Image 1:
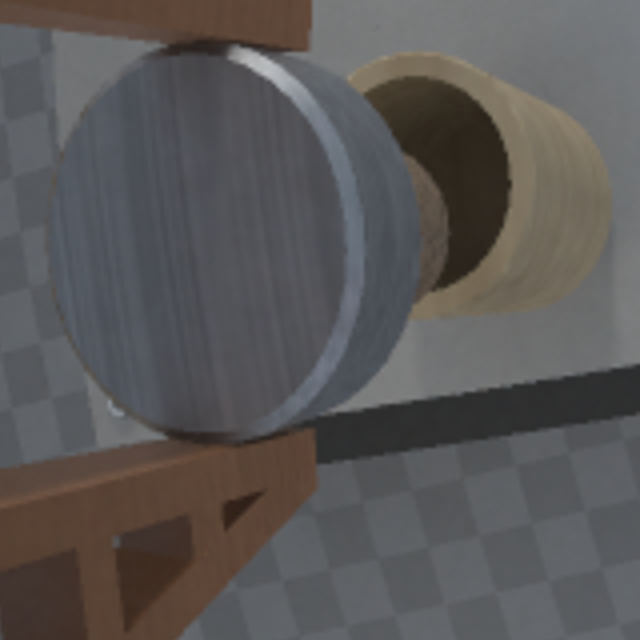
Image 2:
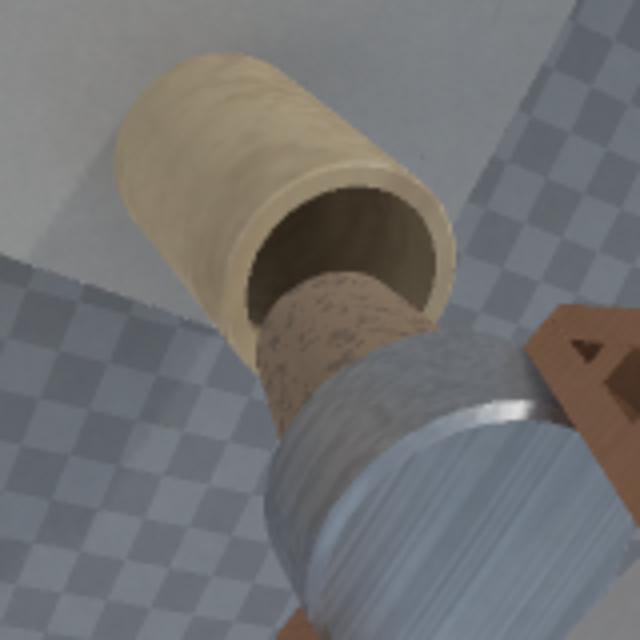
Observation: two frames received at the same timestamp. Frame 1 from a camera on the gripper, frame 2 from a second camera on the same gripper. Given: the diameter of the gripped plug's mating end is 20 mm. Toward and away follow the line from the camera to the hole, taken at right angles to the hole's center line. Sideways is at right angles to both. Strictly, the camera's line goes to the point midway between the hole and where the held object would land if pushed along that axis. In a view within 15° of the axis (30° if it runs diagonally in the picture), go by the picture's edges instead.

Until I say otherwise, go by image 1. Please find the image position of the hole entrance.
[412, 184]
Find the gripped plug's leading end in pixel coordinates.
[374, 231]
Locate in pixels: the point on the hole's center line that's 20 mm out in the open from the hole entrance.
[339, 169]
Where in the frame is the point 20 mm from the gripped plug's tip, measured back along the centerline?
[283, 237]
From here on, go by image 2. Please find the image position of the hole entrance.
[343, 282]
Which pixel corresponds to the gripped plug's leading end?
[332, 343]
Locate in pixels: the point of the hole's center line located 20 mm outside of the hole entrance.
[431, 375]
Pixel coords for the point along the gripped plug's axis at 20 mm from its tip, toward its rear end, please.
[407, 454]
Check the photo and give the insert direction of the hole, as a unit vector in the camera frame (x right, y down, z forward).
[-0.27, -0.55, 0.79]
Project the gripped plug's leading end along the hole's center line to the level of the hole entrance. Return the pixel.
[305, 313]
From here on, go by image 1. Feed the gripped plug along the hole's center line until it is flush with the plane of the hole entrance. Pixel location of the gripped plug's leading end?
[398, 234]
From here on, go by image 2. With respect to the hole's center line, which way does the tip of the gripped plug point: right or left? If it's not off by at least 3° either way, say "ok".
right
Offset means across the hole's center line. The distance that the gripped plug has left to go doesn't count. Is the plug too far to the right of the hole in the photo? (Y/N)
N
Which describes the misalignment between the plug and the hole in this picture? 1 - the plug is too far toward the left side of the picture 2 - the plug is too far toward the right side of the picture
1
